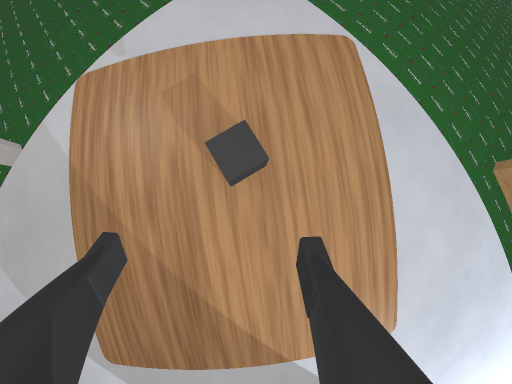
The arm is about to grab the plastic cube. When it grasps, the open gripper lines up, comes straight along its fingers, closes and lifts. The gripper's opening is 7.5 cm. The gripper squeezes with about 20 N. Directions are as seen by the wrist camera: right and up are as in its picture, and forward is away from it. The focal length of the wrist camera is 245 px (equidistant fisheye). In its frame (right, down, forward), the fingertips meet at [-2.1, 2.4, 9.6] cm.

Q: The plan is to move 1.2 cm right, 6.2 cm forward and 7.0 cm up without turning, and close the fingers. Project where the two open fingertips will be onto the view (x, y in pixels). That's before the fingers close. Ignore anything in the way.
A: [188, 124] and [299, 124]

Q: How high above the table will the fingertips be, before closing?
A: 3.8 cm

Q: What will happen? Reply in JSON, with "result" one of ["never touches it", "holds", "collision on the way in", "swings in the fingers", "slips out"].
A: {"result": "never touches it"}

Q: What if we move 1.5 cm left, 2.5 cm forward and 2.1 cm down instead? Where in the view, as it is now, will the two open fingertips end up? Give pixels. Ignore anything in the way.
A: [126, 271] and [259, 279]

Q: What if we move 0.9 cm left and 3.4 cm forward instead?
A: [139, 234] and [270, 237]

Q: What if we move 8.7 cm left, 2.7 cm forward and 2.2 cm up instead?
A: [42, 195] and [129, 197]

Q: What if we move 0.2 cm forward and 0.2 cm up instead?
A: [125, 242] and [296, 247]
